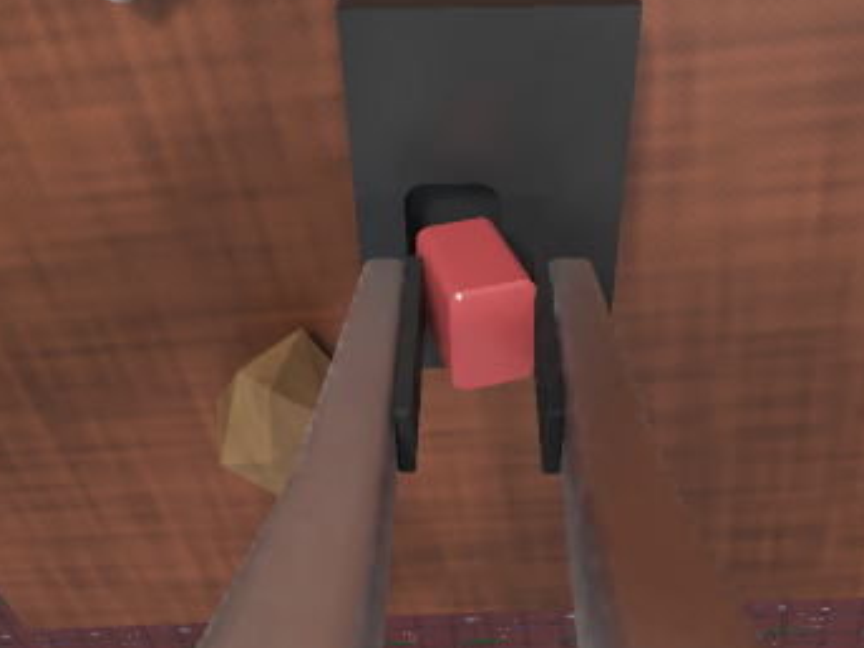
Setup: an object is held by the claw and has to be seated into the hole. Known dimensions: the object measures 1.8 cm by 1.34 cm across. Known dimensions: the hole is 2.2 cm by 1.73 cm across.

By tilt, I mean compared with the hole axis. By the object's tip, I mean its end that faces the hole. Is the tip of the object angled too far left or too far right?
Too far left
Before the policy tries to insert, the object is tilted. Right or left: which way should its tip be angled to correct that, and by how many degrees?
Right, 17.4 degrees
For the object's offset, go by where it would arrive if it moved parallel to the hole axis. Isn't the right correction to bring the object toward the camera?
No
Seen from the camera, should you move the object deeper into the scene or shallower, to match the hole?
Deeper
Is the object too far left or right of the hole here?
right
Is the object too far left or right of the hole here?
right
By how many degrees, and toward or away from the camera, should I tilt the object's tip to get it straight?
7.1 degrees, toward the camera.
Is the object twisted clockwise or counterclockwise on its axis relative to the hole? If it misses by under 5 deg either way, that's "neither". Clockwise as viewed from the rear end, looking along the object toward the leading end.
neither
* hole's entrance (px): [452, 234]
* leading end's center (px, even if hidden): [455, 267]
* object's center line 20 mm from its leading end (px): [493, 335]
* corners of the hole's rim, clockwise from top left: [402, 183], [500, 183], [499, 281], [408, 280]
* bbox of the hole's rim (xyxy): [402, 183, 500, 281]
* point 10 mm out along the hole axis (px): [451, 267]
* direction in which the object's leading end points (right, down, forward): [-0.26, -0.42, 0.87]
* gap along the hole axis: 1.33 cm
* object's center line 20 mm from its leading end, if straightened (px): [452, 349]
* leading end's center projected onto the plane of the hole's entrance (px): [457, 222]
